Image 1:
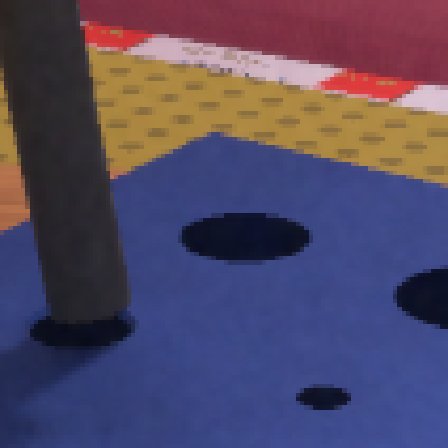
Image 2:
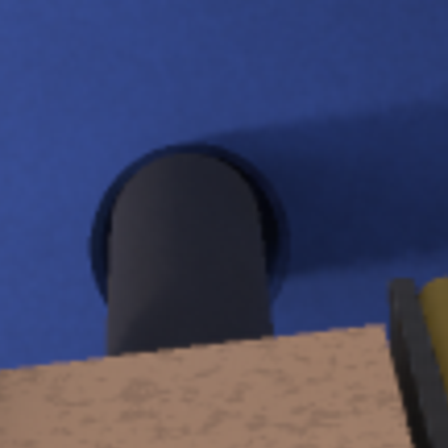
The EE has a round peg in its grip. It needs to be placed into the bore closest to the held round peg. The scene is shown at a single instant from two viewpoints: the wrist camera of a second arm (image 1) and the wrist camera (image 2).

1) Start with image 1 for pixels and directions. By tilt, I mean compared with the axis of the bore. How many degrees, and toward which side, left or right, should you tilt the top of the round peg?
9.8 degrees, right
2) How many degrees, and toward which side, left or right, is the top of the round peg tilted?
9.8 degrees, left
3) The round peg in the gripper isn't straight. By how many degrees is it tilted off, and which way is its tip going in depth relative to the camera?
3.5°, tip toward the camera
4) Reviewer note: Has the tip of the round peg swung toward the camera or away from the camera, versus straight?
The tip has swung 3.5° toward the camera.
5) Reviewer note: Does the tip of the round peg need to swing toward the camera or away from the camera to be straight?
The tip needs to swing 3.5° away from the camera.
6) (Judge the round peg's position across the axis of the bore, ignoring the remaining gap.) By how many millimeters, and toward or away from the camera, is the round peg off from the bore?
1 mm toward the camera.
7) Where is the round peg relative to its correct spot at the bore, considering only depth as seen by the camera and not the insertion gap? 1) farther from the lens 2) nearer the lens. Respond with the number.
2
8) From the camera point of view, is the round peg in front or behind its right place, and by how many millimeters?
In front, 1 mm
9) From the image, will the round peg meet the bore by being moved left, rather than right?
Yes
